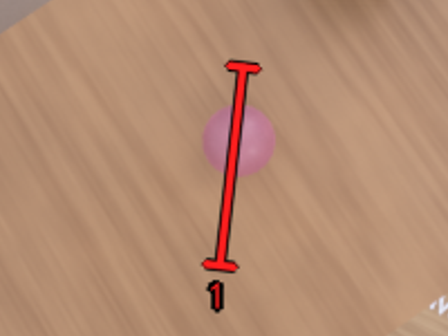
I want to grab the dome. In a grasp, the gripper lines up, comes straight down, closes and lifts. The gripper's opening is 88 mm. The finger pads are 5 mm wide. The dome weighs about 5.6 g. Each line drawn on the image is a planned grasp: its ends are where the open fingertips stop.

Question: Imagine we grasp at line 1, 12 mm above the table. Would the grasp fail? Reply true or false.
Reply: true
